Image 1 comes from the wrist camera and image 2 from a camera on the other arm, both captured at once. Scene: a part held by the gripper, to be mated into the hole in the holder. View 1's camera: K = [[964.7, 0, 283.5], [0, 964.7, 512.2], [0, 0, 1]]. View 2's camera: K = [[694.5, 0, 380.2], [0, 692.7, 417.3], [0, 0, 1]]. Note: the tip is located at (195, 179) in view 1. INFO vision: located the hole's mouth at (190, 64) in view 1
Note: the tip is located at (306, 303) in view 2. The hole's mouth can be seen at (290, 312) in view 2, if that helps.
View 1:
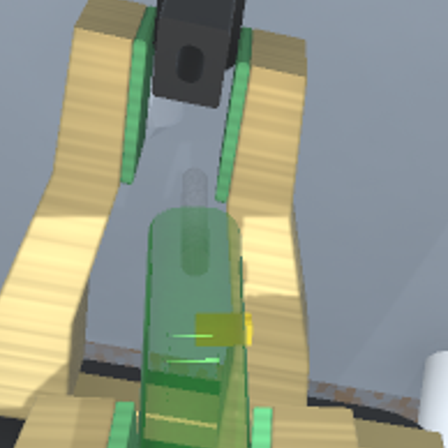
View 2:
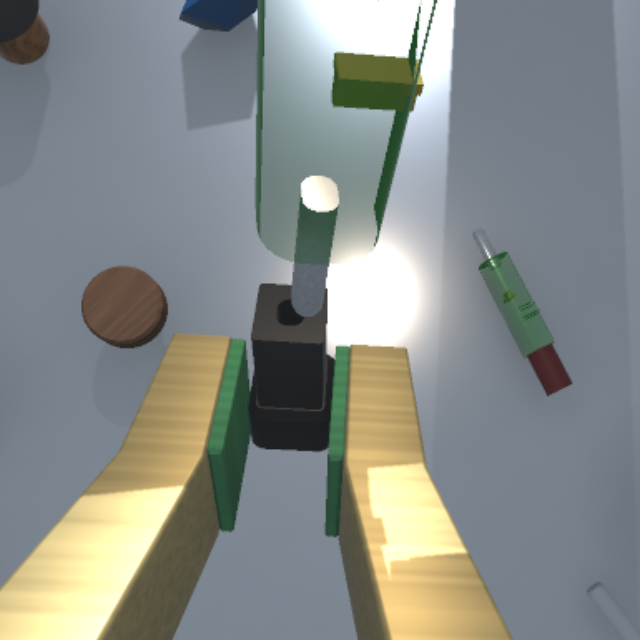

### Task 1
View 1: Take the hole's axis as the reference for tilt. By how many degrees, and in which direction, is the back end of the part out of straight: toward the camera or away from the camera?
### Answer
7°, away from the camera
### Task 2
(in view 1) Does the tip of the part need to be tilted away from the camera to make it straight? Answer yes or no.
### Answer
yes
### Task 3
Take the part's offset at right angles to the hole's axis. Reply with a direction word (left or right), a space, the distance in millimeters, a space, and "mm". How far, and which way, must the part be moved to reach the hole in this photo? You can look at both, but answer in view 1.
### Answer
left 3.2 mm
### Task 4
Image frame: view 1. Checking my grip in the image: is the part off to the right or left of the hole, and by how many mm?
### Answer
Right, 3.2 mm
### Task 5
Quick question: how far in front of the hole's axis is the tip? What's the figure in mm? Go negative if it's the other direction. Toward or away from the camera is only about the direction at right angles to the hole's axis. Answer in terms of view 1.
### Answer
-9.6
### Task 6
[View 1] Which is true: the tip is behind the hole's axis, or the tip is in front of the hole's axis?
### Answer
behind
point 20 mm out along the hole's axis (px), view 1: (175, 137)
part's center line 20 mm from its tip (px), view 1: (195, 283)
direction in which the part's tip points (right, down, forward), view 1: [-0.05, -0.82, 0.56]
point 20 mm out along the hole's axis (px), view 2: (285, 181)
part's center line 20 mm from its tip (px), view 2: (324, 158)
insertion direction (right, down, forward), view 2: [-0.08, 0.59, 0.80]
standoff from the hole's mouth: 11.3 mm
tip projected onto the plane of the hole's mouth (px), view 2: (306, 369)
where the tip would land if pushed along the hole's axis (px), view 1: (201, 137)
